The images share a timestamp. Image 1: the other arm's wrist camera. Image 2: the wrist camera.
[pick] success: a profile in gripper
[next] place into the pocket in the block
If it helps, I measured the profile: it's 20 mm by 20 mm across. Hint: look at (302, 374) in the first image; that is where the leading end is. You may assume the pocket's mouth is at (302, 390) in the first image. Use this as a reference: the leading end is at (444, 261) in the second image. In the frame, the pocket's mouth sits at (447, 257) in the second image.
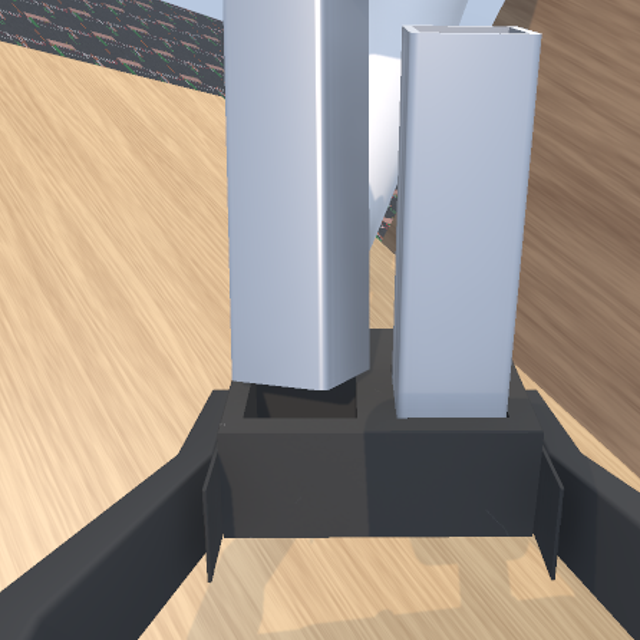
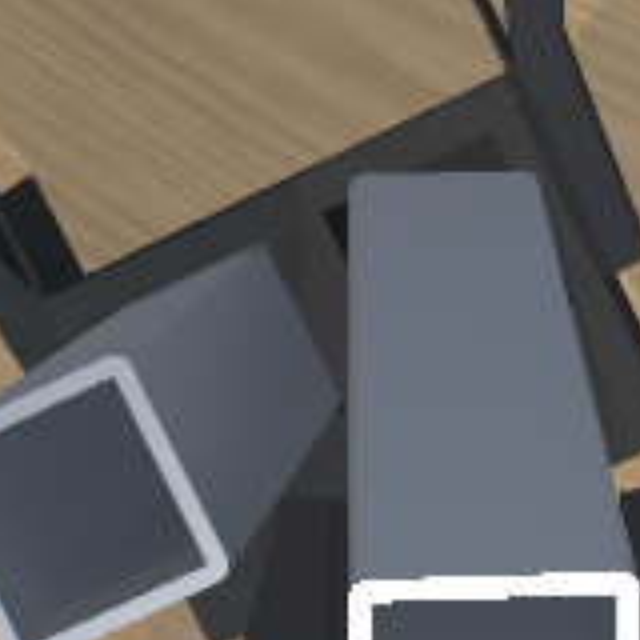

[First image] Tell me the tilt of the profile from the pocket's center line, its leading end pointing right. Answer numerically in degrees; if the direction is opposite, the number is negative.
0
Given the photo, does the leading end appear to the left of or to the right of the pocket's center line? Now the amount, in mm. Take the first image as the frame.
0.0 mm
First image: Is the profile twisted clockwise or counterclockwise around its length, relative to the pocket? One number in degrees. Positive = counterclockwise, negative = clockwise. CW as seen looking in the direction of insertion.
-25
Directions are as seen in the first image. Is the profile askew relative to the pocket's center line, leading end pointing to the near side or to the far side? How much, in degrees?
15° to the near side
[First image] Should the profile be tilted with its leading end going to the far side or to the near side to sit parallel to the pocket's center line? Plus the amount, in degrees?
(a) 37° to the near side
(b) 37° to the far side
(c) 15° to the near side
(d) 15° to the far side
d
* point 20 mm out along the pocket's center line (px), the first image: (301, 293)
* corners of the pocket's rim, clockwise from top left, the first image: (255, 365), (355, 365), (357, 418), (242, 418)
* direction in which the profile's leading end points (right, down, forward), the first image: [0.00, 0.99, 0.12]
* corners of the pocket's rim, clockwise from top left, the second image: (321, 212), (491, 131), (574, 302), (404, 381)
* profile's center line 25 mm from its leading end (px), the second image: (455, 355)
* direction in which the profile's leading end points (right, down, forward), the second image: [-0.05, -0.33, 0.94]
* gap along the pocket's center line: 3.4 mm
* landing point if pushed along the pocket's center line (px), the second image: (447, 257)
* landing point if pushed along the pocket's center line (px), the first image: (303, 389)
